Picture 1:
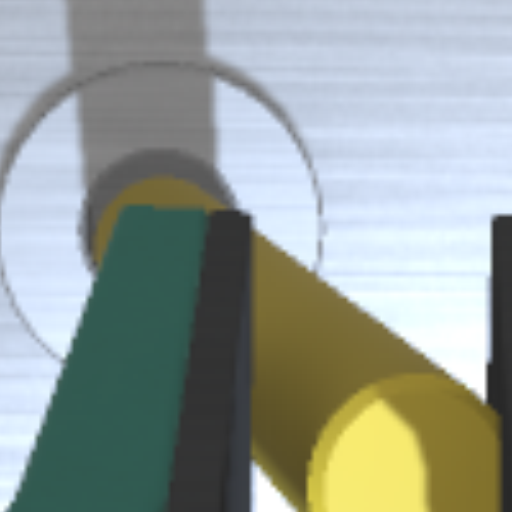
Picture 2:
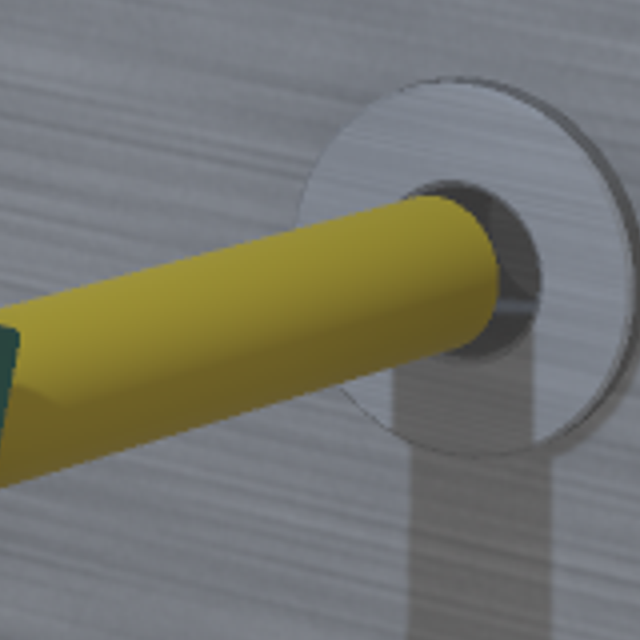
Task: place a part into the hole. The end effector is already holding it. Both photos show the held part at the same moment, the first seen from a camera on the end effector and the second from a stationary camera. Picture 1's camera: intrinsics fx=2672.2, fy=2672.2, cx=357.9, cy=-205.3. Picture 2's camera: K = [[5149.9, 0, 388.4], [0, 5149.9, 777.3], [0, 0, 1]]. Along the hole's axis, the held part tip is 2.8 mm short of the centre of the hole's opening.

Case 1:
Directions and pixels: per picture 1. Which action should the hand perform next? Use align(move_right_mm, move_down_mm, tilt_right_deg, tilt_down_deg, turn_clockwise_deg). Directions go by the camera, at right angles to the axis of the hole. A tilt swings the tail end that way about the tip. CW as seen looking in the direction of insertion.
align(0.0, -0.8, -9, 0, 0)
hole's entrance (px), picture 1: (159, 229)
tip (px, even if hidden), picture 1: (160, 243)
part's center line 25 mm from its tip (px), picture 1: (213, 294)
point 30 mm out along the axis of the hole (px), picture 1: (159, 288)
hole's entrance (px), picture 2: (457, 273)
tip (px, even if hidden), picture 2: (440, 271)
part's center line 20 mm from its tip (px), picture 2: (267, 321)
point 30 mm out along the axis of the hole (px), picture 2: (254, 365)
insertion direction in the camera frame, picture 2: [0.45, -0.28, 0.84]
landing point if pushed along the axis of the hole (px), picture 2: (458, 263)
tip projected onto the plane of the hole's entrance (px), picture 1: (160, 238)
